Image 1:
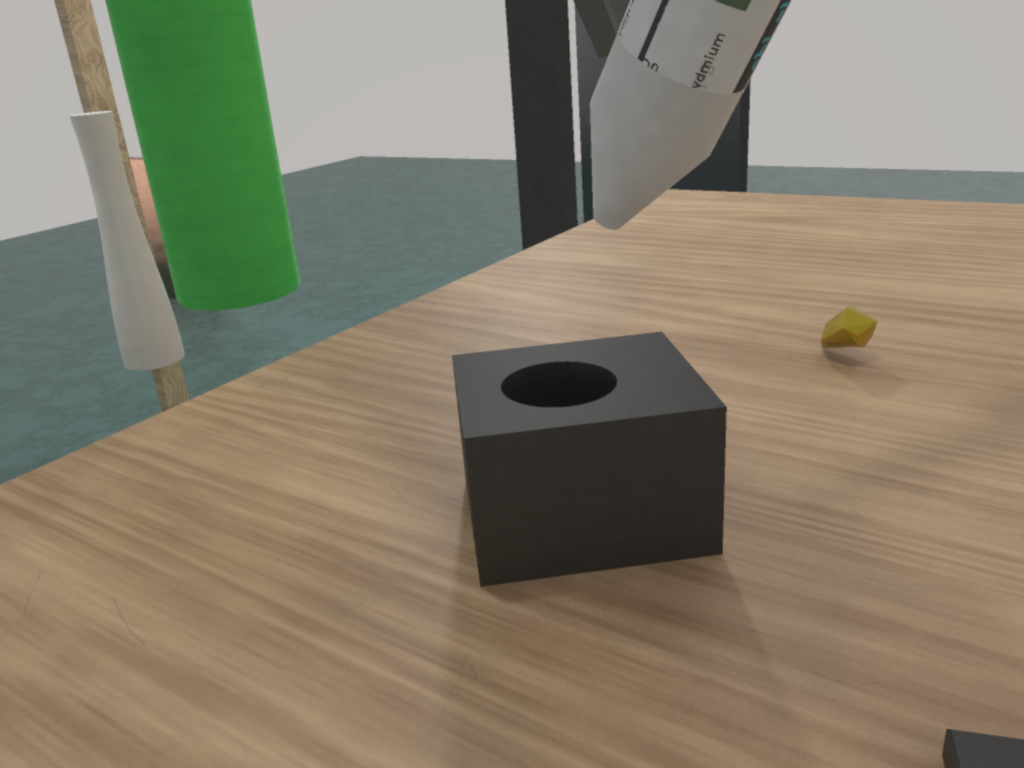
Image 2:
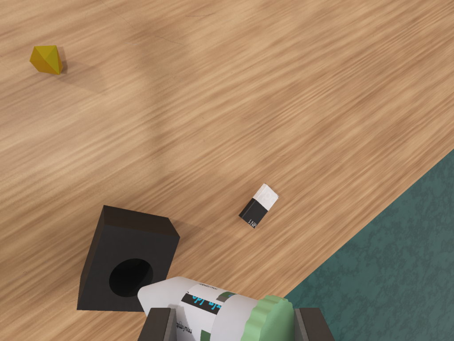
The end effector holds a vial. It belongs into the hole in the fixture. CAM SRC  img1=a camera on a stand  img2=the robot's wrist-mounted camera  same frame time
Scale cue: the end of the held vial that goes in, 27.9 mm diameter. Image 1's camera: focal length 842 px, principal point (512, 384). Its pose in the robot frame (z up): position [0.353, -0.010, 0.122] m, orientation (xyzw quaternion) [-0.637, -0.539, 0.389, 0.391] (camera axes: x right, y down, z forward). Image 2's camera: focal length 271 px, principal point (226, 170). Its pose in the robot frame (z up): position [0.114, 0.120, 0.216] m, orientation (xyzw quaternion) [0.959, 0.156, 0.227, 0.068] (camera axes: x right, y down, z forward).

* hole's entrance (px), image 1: (558, 383)
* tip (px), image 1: (607, 220)
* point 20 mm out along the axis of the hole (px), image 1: (554, 305)
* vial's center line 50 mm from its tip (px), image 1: (704, 10)
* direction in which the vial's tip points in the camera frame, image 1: [-0.30, 0.68, 0.67]
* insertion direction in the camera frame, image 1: [0.07, 0.92, 0.39]
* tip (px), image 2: (143, 293)
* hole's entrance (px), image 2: (131, 277)
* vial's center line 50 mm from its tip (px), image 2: (211, 321)
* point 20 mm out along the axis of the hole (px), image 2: (135, 295)
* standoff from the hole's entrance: 39 mm
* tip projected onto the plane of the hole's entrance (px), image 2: (135, 258)
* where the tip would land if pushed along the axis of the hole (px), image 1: (612, 373)
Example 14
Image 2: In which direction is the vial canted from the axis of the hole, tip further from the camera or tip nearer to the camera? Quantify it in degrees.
further, 7°
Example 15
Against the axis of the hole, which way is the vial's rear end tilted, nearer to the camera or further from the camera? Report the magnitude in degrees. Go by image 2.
nearer, 7°
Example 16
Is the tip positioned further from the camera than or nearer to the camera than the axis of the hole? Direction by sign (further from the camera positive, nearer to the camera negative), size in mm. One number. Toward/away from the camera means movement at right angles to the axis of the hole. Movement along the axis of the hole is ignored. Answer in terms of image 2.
-13
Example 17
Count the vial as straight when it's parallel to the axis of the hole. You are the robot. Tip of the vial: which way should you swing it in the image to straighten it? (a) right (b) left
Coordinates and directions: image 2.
a
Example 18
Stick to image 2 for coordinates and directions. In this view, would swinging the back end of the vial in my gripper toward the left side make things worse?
No
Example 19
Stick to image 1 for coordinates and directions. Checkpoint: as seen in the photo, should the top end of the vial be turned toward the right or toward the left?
left
